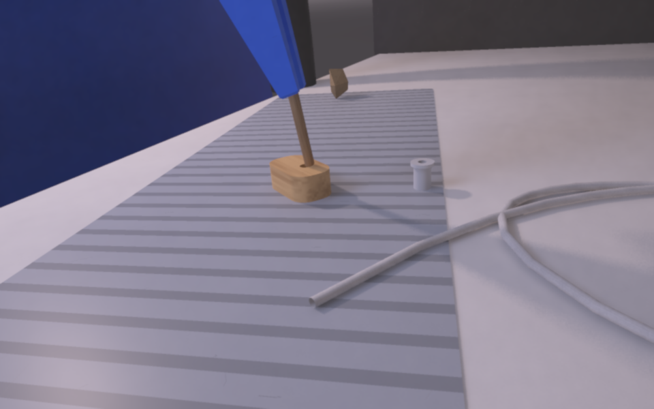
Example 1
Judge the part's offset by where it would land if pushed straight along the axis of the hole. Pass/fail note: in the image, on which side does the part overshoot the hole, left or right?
Right
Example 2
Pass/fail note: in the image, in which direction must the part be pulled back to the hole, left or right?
Left
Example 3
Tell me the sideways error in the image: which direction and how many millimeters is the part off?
Right, 2.7 mm
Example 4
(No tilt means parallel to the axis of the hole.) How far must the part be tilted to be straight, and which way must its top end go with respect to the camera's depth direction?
18.5 degrees, top end away from the camera
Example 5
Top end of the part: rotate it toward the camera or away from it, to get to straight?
Away
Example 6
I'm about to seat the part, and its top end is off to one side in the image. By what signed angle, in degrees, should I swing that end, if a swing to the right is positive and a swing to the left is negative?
6.5°
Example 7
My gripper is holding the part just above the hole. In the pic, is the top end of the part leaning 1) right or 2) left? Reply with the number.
2
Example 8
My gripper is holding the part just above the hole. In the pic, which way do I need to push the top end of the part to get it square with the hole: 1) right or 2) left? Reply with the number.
1
